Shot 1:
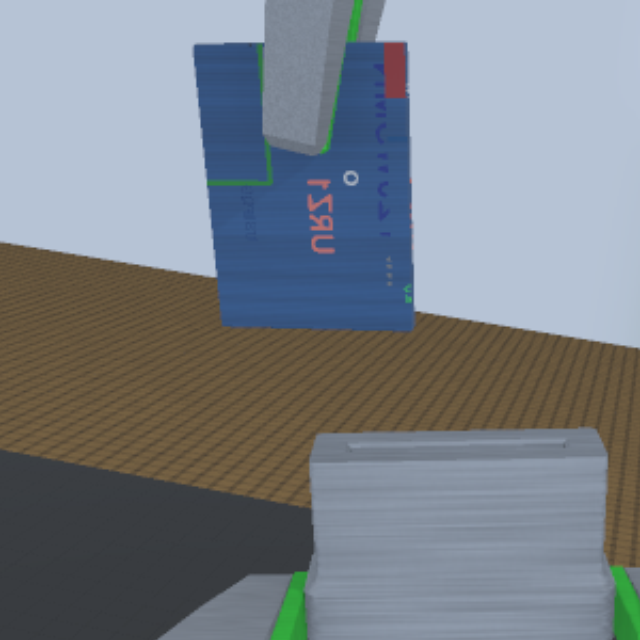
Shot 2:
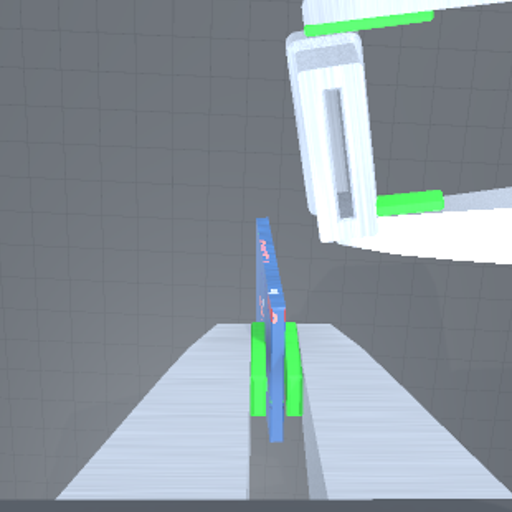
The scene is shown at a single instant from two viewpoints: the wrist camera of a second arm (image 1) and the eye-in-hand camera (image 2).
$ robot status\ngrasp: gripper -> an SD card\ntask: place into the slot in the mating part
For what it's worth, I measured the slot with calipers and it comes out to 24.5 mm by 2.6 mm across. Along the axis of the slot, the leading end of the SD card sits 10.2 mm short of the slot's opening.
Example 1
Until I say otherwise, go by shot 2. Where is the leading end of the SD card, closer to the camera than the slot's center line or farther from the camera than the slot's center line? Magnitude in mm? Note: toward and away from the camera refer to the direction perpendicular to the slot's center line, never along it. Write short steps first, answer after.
Shot 2: leading end at (261, 278), slot at (340, 157)
Shot 1: leading end at (317, 327), slot at (457, 444)
Let g be the gap along the axis, d the offset away from shot 2's camera, and s the offset to the right in shot 2
s ≈ -16.2 mm
In shot 2 it looks 17.7 mm out along the axis: 0.36 g + 0.92 d + 0.13 s = 17.7
In shot 1 it looks 14.7 mm out along the axis: 0.95 g + 0.01 d - 0.3 s = 14.7
Solving: g = 10.2 mm, d = 17.5 mm
So: 17.5 mm farther

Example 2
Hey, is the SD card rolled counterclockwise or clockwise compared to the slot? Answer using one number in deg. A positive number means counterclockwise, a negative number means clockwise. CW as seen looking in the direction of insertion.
-9

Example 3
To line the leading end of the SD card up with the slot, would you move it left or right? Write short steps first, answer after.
Leading end at (261, 278), slot at (340, 157)
Gap along the axis ≈ 10.2 mm
Pushed straight in, it lands at (261, 252)
Its miss has a component of 87.6 px left
Scale that way ≈ 5.42 px/mm
Offset = 87.6 / 5.42 = 16.2 mm
So: Right
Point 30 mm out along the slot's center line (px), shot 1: (454, 166)
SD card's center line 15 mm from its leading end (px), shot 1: (309, 201)
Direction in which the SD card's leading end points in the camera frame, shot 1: [0.02, 0.88, 0.47]
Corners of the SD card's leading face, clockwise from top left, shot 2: (255, 217), (268, 217), (267, 335), (256, 335)
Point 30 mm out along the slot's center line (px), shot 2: (356, 229)
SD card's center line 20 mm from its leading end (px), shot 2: (270, 336)
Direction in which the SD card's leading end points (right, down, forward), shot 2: [-0.08, -0.48, 0.87]
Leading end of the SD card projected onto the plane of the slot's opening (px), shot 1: (322, 407)

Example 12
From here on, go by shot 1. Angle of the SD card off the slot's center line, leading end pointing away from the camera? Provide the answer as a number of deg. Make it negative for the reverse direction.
+4
